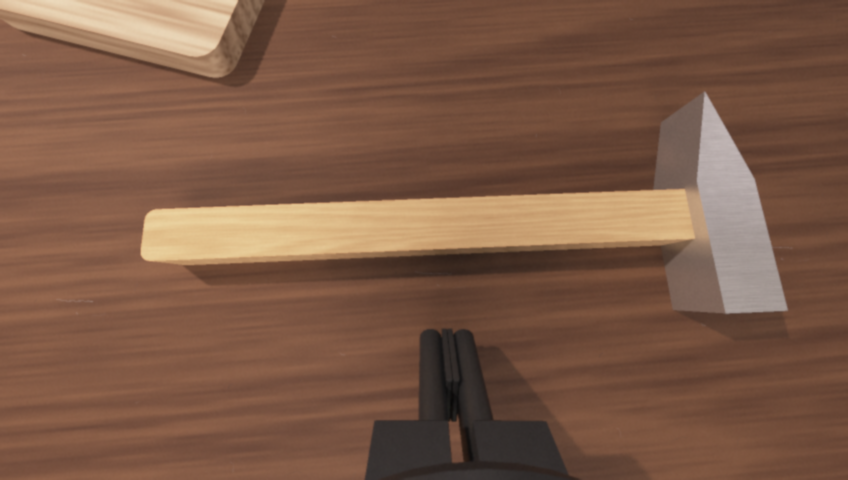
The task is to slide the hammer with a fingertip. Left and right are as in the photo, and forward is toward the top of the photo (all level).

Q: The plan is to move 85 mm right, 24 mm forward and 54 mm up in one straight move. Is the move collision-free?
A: Yes.

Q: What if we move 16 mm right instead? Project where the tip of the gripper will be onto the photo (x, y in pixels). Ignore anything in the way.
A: [484, 346]

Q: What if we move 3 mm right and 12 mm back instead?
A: [452, 379]
